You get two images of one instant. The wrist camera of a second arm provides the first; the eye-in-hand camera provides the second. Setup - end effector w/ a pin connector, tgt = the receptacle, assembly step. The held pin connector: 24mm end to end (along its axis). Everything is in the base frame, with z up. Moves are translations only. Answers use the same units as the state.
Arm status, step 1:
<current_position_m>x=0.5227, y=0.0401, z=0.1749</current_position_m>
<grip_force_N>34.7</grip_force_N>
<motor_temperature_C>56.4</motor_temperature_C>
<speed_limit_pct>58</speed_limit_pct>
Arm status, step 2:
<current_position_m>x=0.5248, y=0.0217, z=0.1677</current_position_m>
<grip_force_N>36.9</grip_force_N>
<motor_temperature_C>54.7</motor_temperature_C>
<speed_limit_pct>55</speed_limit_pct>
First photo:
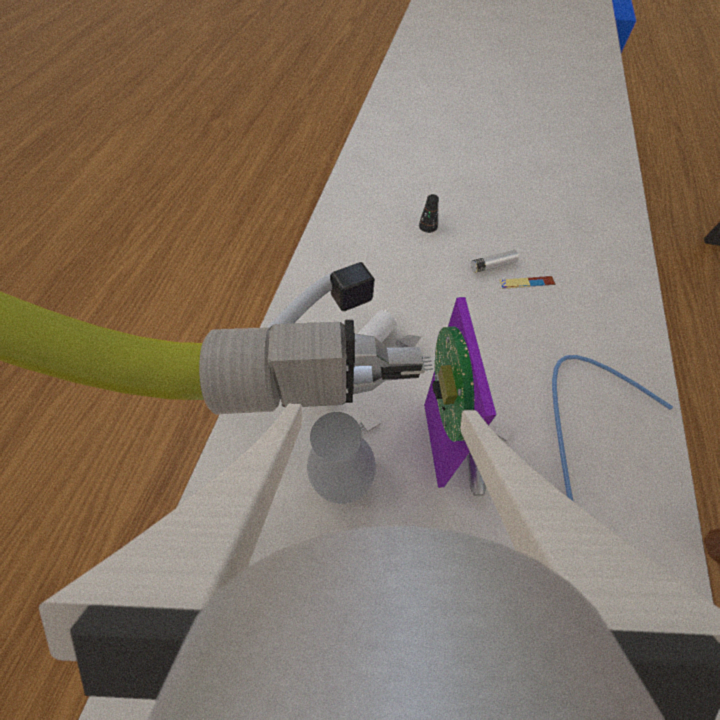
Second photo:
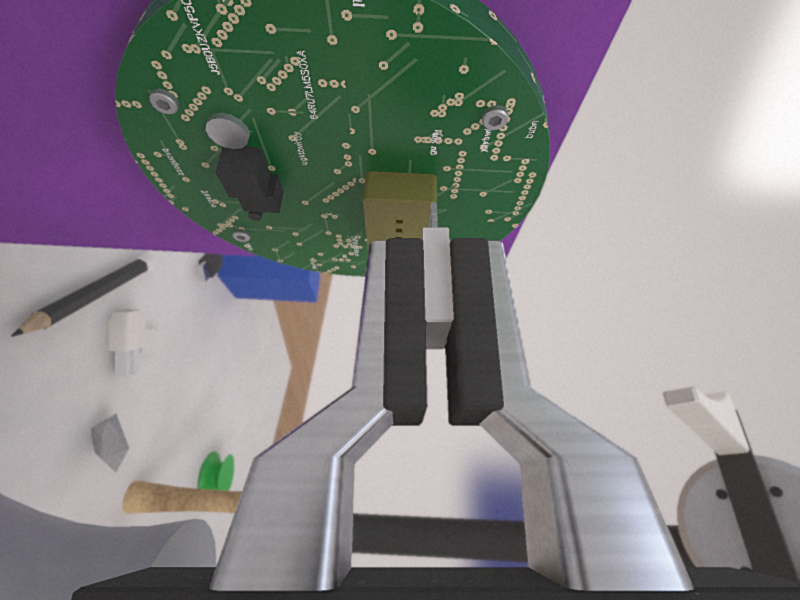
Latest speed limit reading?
55%

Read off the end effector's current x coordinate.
0.5248 m
